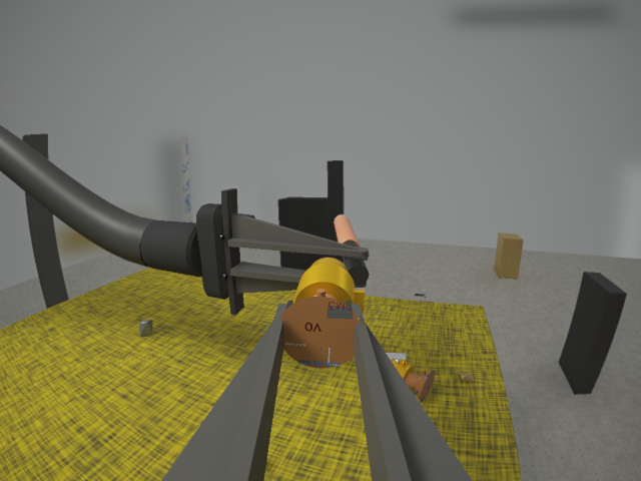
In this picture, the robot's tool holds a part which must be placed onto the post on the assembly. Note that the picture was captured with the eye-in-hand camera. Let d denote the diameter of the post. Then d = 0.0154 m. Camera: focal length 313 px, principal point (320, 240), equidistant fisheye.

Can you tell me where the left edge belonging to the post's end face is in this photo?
(347, 277)
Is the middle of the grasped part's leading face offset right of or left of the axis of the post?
left
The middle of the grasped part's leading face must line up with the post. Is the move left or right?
right
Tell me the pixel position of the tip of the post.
(358, 275)
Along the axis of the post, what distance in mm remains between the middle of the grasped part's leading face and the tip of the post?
20.6 mm
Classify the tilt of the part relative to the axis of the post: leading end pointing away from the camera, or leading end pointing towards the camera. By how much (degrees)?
away, 1°
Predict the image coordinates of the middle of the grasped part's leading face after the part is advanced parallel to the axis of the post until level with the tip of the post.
(327, 265)
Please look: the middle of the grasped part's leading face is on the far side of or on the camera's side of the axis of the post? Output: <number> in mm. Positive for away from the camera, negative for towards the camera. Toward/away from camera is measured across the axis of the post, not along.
-11.5
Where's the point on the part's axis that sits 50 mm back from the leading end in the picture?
(322, 315)
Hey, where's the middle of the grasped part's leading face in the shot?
(328, 277)
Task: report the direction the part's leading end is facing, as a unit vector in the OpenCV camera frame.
[0.08, -0.26, 0.96]
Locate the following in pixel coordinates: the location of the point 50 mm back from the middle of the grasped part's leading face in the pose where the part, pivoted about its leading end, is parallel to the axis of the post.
(331, 316)
